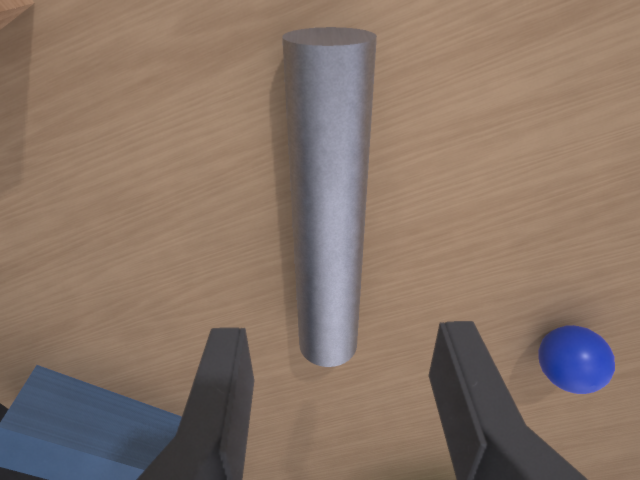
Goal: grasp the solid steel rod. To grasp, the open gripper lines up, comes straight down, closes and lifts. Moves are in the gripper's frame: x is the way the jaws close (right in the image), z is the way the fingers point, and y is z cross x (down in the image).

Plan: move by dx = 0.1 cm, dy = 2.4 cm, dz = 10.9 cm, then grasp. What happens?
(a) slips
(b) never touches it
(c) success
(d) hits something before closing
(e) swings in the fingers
c

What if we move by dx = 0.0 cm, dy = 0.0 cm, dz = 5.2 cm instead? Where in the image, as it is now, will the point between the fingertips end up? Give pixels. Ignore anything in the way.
(333, 244)

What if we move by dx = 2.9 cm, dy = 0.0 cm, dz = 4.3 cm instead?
(412, 256)

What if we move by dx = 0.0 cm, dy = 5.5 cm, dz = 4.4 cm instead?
(334, 355)

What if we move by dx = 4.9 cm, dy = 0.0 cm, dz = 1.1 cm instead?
(500, 320)

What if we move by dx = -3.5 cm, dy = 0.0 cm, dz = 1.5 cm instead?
(226, 318)

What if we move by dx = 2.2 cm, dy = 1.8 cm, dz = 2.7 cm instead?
(398, 323)

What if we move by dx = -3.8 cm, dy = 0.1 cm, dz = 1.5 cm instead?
(217, 319)

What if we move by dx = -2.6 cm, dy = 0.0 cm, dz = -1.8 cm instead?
(244, 411)
